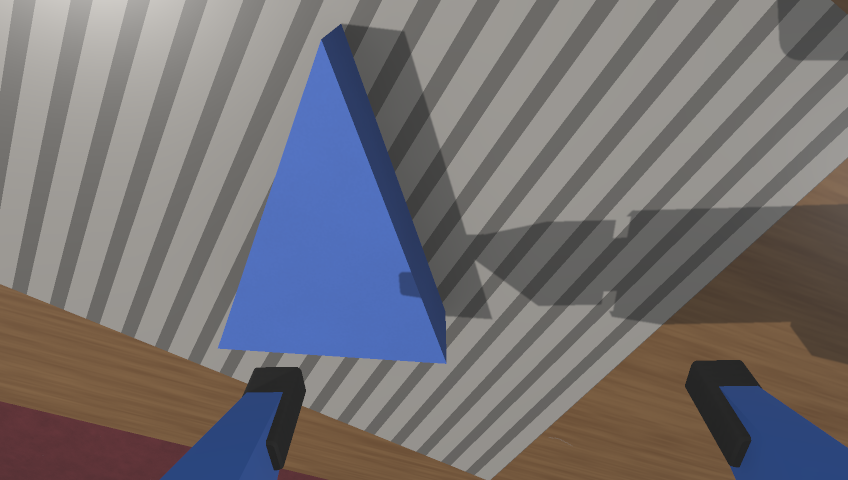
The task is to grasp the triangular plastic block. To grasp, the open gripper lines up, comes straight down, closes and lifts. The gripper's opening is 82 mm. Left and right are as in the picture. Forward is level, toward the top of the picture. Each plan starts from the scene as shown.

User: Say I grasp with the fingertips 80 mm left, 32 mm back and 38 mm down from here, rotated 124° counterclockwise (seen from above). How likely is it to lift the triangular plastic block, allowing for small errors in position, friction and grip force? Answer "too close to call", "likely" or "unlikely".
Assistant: unlikely

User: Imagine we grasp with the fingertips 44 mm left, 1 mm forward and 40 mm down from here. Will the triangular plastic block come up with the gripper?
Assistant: No.

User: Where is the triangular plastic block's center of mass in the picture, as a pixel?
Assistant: [337, 250]

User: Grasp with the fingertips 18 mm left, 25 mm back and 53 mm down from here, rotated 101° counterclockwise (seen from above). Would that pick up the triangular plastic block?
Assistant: No

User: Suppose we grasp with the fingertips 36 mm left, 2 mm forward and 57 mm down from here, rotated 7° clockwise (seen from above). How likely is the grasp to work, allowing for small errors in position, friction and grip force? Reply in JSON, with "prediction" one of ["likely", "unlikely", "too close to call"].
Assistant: {"prediction": "likely"}

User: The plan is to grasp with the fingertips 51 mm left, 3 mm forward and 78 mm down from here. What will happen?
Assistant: A finger hits the table on the way in.
